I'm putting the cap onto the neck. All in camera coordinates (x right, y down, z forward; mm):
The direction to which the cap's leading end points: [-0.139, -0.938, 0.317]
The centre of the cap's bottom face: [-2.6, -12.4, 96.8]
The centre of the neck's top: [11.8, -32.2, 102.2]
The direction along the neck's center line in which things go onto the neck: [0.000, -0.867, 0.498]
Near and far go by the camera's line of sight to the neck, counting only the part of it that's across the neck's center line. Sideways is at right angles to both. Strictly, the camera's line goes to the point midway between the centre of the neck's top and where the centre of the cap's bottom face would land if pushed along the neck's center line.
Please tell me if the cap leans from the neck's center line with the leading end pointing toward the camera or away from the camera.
toward

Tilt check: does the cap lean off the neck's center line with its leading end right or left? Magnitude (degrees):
left, 7 degrees

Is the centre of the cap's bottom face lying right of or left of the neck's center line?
left

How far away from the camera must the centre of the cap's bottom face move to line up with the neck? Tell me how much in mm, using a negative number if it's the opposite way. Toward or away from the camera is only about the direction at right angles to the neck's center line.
-4
